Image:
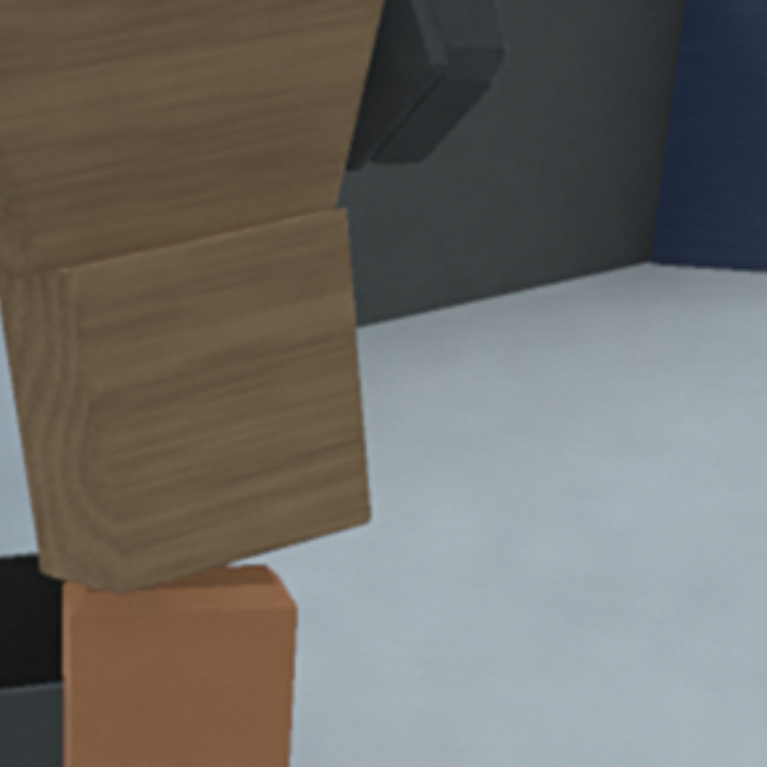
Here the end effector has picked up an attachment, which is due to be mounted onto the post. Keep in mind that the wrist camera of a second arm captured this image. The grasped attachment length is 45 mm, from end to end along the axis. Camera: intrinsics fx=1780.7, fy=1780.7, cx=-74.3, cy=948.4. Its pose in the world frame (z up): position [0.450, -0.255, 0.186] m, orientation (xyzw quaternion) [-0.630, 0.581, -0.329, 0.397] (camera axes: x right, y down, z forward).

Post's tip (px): (177, 578)
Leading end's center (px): (204, 548)
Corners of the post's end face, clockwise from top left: (81, 572), (264, 563), (277, 584), (87, 592)
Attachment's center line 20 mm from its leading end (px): (169, 261)
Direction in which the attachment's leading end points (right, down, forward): [0.18, 0.90, 0.39]
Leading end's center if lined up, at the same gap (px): (178, 553)
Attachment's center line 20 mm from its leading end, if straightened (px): (212, 258)
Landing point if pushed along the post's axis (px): (203, 573)
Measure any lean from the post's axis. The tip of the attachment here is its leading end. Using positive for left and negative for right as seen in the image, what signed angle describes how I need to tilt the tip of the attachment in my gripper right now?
8°
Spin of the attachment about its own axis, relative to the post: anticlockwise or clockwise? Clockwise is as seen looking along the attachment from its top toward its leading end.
Anticlockwise
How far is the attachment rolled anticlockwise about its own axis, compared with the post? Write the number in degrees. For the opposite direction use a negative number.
24
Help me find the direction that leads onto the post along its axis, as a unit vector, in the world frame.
[0.00, 0.00, -1.00]
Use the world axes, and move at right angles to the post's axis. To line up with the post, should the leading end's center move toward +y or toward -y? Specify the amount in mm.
1.9 mm +y
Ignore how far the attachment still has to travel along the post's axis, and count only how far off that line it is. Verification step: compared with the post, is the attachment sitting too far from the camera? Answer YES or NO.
YES
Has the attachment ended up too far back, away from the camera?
Yes
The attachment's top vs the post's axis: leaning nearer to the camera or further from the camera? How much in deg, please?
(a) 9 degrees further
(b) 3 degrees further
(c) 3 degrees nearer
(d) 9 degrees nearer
b
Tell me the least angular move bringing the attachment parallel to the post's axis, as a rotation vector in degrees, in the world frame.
[8, -3, 0]
